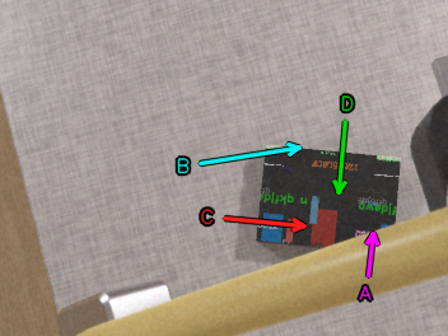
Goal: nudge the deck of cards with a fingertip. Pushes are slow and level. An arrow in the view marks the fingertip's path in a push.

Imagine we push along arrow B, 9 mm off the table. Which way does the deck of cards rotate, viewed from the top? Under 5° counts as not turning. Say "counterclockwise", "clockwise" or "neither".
clockwise
